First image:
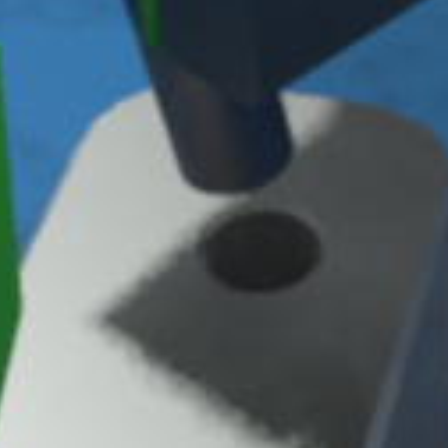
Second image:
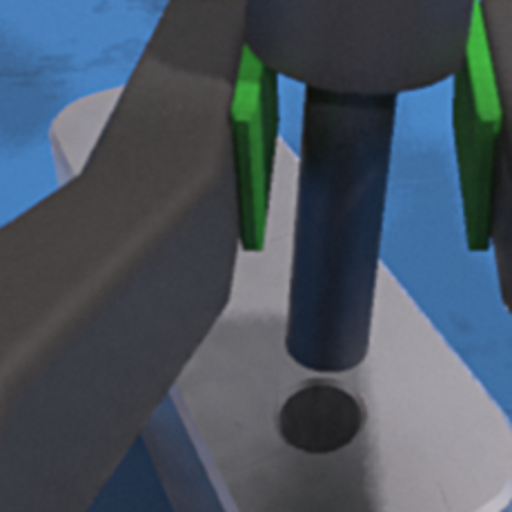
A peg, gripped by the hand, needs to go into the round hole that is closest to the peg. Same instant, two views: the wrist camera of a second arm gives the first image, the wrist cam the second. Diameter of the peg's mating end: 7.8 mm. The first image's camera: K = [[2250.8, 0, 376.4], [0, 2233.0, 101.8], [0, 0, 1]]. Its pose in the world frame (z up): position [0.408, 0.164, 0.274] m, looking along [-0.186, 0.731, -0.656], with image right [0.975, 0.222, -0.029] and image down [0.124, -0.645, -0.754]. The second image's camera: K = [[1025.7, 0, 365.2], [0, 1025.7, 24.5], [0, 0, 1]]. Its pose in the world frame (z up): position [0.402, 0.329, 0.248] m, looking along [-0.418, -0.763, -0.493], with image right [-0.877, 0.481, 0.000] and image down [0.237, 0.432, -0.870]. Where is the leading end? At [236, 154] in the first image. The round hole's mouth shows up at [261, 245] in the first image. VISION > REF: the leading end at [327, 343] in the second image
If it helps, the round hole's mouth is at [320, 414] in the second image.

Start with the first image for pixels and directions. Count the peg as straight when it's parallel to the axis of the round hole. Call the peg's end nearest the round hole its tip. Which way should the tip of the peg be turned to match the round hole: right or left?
Left
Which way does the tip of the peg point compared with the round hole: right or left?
Right
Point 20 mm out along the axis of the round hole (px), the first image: [241, 18]
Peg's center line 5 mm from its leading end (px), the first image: [219, 98]
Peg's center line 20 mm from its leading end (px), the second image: [344, 157]
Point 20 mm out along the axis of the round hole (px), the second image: [315, 257]
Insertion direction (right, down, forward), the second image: [0.00, 0.87, 0.49]
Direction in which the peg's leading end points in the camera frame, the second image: [-0.09, 0.92, 0.39]
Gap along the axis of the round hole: 9 mm
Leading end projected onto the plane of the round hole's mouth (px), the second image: [328, 407]
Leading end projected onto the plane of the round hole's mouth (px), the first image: [245, 247]
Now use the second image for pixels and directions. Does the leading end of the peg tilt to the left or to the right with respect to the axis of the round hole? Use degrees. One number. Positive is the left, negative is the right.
6
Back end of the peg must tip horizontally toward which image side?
Left
